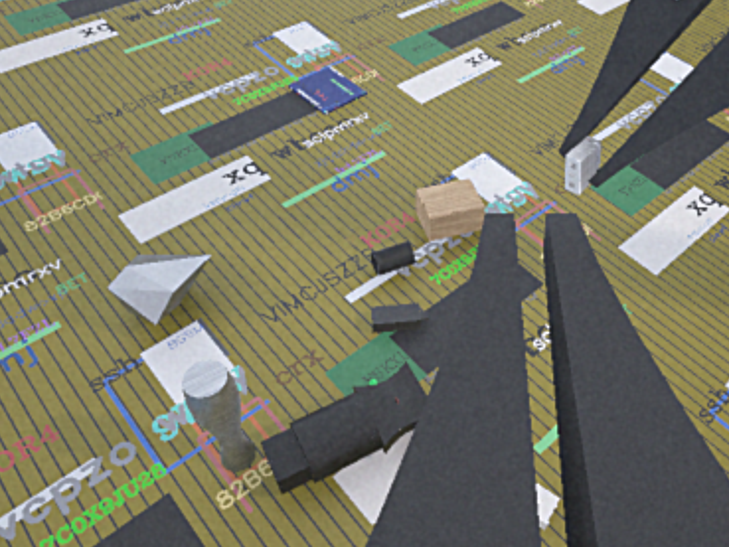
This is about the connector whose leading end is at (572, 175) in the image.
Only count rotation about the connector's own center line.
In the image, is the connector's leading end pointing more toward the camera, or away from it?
Toward
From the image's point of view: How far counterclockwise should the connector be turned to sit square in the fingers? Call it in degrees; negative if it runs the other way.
-27
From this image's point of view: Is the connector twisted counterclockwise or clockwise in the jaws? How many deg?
27° counterclockwise
